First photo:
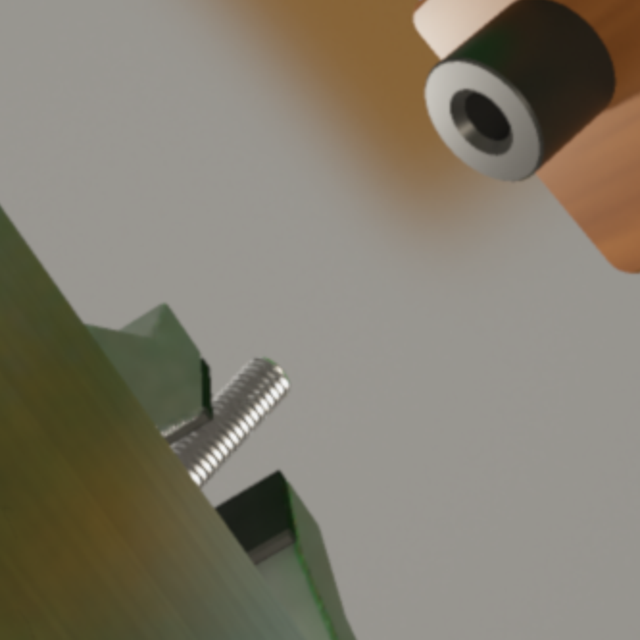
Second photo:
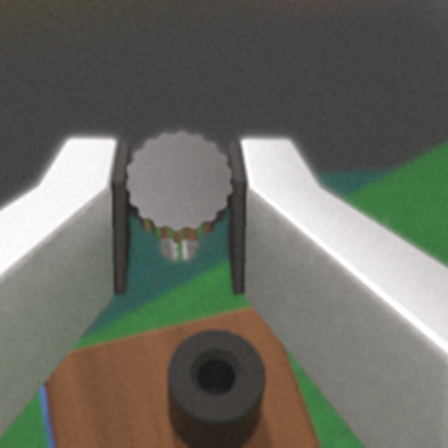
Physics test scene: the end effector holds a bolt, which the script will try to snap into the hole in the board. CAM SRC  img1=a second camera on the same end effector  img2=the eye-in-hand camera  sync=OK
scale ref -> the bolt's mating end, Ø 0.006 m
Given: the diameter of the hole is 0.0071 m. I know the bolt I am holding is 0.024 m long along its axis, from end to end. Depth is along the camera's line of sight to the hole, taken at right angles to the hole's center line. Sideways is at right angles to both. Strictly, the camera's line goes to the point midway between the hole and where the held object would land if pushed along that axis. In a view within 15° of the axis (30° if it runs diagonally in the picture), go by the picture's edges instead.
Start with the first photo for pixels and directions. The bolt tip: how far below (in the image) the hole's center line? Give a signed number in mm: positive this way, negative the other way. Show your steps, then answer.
Leading end at (270, 375), hole at (480, 122)
Gap along the axis ≈ 41.9 mm
Pushed straight in, it lands at (500, 170)
Its miss has a component of 49.2 px down in the image
Scale that way ≈ 7.99 px/mm
Offset = 49.2 / 7.99 = 6.2 mm
Answer: 6.2

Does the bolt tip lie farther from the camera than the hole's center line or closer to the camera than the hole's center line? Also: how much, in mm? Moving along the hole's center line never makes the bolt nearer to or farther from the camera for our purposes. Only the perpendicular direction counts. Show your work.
The first photo: leading end at (270, 375), hole at (480, 122)
The second photo: leading end at (179, 243), hole at (216, 373)
Let g be the gap along the axis, d the offset away from the first photo's camera, and s the offset downward in the first photo
s ≈ 6.2 mm
In the first photo it looks 36.1 mm out along the axis: 0.81 g + 0.58 d - 0.01 s = 36.1
In the second photo it looks 18.4 mm out along the axis: 0.42 g + 0.82 d - 0.38 s = 18.4
Solving: g = 41.9 mm, d = 3.9 mm
Answer: farther, 3.9 mm

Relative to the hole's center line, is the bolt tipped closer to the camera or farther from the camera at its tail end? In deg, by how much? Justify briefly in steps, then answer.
If it were straight, the bolt would be seen about 69° from end-on
It's seen about 58° from end-on
Its tail end leans 69 - 58 = 11° closer to the camera, so its leading end points farther from the camera
Answer: closer, 11°

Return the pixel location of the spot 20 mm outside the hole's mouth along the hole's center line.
(373, 214)

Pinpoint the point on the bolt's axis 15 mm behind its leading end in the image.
(189, 461)

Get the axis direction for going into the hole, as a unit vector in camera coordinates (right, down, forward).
[0.72, -0.59, 0.37]

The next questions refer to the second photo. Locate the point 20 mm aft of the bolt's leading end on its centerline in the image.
(179, 191)

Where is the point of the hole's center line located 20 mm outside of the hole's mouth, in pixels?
(220, 321)

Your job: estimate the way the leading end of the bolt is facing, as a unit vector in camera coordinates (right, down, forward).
[0.00, 0.53, 0.85]

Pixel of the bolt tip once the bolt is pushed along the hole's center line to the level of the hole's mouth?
(178, 366)

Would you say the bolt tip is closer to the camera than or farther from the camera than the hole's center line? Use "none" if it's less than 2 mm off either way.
none

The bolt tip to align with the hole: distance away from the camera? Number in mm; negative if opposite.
-1.1

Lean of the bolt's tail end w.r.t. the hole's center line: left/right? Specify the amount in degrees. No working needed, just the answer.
0°
